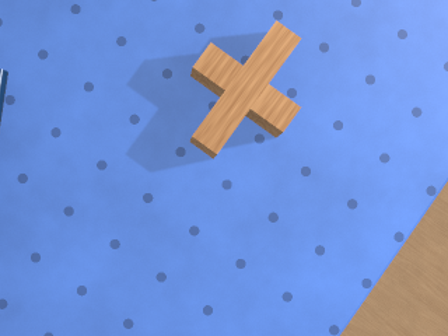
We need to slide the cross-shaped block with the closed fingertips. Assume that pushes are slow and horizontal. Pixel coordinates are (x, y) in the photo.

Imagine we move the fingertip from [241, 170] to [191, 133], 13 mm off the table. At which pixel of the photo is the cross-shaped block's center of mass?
[244, 91]

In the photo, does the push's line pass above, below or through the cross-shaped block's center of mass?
Below it

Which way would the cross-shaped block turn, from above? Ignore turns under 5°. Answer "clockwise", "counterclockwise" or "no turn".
clockwise
